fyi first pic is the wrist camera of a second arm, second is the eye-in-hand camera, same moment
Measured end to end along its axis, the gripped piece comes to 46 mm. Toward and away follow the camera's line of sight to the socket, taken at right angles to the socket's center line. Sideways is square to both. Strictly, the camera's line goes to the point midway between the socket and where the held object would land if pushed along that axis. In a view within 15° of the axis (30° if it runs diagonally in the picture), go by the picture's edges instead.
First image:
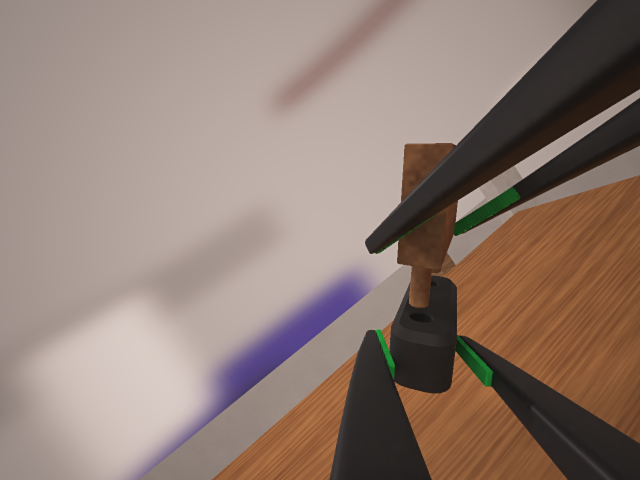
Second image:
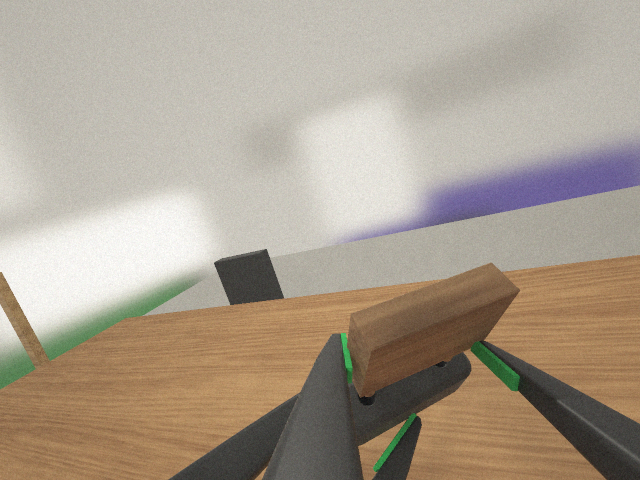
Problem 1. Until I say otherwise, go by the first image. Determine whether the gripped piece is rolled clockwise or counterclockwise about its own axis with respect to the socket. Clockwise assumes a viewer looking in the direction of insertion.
clockwise
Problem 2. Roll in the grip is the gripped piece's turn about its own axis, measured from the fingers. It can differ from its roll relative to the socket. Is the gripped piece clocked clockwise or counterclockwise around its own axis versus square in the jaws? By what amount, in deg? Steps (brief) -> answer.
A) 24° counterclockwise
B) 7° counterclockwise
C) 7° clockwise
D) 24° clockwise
Across its leading end, its midline runs from x=418, y=284 to x=435, y=287
Square in the fingers, that would run from x=420, y=283 to x=434, y=288
So it's rolled about 24° counterclockwise
=> A
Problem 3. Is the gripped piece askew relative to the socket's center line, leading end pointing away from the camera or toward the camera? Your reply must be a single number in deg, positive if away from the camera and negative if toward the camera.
2
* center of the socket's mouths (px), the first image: x=425, y=297
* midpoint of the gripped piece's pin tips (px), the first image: x=427, y=285
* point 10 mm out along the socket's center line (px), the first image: x=428, y=269
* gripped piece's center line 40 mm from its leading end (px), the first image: x=437, y=165
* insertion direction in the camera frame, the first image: [-0.02, 0.98, 0.21]
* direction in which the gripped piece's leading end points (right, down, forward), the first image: [-0.01, 0.97, 0.25]
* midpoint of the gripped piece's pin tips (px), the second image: x=407, y=371
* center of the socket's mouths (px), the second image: x=404, y=376
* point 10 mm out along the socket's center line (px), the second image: x=410, y=364
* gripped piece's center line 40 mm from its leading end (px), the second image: x=433, y=312
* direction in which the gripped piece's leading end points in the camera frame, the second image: [-0.01, 0.70, 0.71]
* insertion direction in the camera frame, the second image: [-0.04, 0.72, 0.70]
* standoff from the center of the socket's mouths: 4.2 mm
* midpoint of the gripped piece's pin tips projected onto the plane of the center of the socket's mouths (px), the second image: x=404, y=376
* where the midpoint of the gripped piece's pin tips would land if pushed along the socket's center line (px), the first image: x=425, y=297
